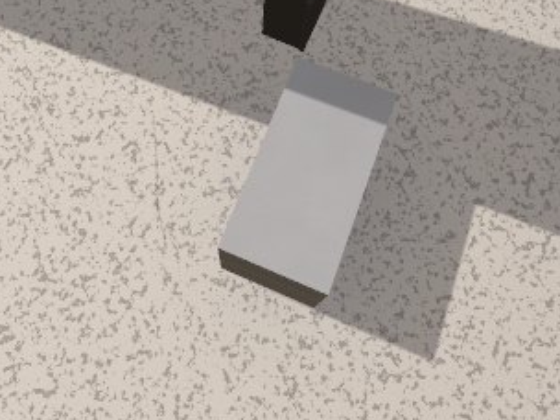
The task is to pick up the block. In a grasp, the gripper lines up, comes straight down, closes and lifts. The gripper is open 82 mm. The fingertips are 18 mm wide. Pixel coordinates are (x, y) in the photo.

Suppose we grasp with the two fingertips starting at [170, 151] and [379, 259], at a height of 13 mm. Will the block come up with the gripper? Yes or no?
Yes
